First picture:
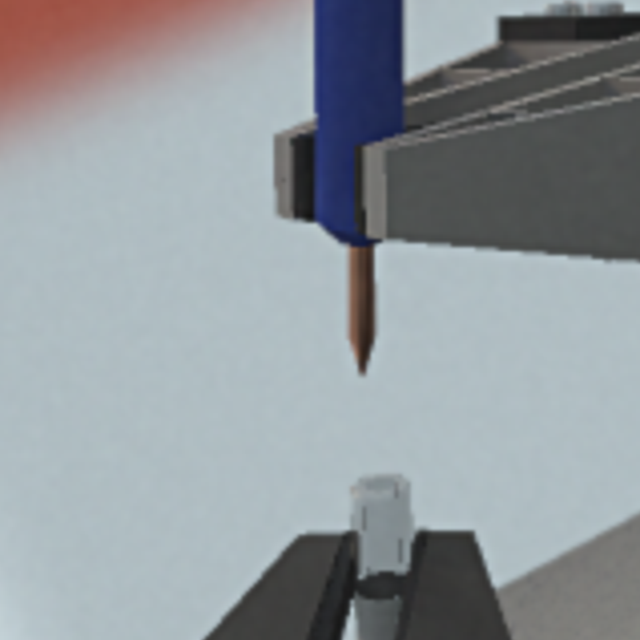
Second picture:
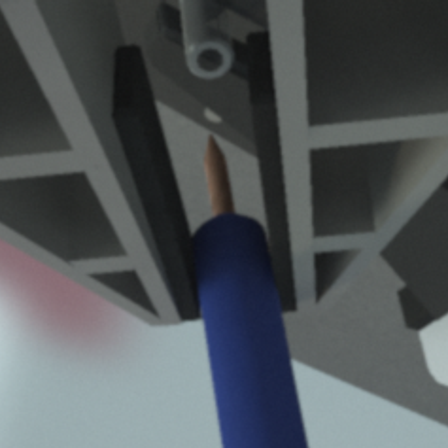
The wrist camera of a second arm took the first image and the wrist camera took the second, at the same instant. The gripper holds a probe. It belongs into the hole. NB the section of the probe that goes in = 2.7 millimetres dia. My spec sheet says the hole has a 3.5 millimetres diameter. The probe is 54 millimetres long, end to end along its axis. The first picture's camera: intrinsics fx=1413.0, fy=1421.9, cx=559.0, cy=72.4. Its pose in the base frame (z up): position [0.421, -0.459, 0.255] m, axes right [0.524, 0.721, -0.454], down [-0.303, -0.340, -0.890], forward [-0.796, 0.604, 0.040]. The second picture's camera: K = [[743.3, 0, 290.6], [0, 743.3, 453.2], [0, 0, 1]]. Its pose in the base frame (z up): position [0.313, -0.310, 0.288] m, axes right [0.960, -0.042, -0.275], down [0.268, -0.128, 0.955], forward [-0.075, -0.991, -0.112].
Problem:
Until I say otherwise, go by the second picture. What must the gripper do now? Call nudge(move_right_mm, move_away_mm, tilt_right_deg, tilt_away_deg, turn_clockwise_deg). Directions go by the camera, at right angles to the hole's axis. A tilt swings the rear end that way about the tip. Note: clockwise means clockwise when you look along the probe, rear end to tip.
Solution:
nudge(1.1, -1.1, -3, 0, 0)
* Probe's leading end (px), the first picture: (362, 375)
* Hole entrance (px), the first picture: (380, 484)
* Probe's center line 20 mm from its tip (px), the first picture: (360, 183)
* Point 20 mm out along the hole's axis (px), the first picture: (374, 294)
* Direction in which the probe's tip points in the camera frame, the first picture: [-0.01, 0.99, 0.17]
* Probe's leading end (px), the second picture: (210, 135)
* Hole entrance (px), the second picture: (210, 60)
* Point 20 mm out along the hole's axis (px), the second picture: (225, 181)
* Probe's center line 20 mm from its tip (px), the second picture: (233, 266)
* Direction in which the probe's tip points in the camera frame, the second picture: [-0.17, -0.91, 0.37]
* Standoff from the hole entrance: 11 mm
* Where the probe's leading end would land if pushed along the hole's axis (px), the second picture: (202, 68)
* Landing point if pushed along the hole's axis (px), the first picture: (366, 483)
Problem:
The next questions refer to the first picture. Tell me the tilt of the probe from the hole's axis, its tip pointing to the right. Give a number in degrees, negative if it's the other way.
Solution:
-1.3
